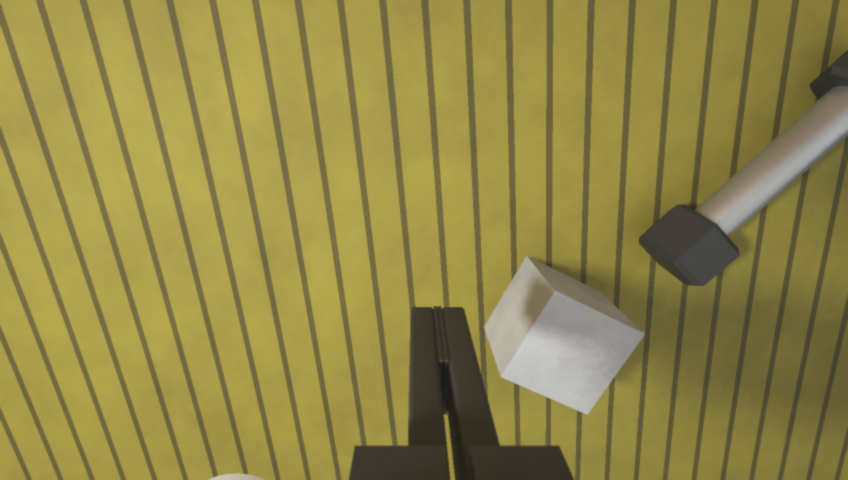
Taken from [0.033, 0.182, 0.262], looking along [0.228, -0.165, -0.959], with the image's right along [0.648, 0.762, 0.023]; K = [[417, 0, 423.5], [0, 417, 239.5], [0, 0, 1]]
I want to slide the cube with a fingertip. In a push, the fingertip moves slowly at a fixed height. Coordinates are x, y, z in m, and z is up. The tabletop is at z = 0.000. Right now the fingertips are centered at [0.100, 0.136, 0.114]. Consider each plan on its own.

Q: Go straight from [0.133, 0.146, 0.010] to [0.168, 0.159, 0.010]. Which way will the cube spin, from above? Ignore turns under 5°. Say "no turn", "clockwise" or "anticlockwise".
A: no turn

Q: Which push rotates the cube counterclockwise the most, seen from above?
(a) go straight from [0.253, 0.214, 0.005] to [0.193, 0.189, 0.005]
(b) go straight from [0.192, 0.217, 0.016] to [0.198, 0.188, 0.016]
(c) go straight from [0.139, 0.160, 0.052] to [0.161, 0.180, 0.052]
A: (a)
